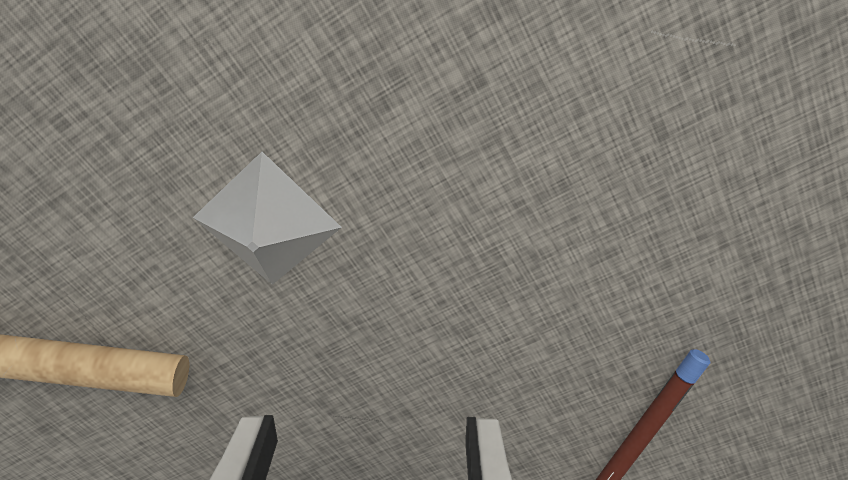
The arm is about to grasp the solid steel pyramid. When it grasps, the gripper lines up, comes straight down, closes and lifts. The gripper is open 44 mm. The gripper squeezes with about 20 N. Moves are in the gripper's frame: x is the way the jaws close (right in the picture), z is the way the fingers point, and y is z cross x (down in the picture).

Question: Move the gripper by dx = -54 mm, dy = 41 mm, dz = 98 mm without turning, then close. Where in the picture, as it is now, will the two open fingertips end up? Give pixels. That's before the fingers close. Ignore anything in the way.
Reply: (221, 315) and (323, 316)

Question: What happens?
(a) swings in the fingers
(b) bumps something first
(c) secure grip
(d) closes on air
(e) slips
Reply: d

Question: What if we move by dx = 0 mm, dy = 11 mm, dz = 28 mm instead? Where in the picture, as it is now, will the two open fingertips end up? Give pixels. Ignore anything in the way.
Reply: (305, 376) and (458, 378)

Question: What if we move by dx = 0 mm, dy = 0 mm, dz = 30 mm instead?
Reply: (303, 343) and (459, 345)

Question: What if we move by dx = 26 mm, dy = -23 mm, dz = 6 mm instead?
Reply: (386, 334) and (586, 335)

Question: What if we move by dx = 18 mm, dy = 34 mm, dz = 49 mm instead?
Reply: (378, 385) and (506, 387)
